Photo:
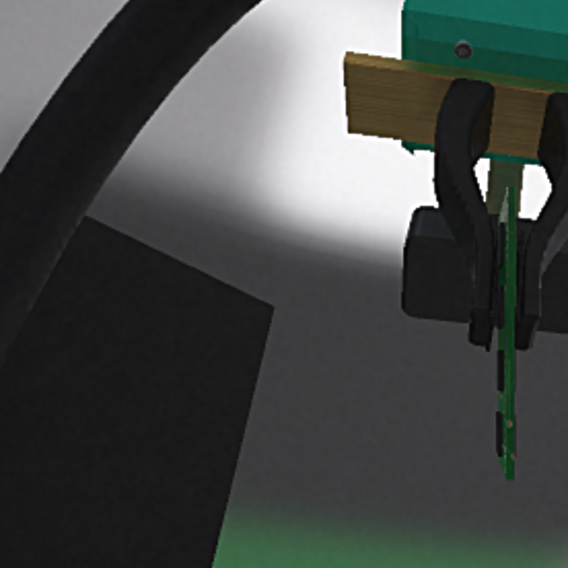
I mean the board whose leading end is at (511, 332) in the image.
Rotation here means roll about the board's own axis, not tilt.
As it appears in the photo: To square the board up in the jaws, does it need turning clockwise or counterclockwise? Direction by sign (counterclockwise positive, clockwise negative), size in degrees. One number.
-6
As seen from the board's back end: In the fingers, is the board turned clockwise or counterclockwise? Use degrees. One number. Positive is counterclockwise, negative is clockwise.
-6
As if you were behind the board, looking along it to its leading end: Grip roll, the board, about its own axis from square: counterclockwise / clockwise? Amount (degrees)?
clockwise, 6 degrees
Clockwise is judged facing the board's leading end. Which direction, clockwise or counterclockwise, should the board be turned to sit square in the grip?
clockwise
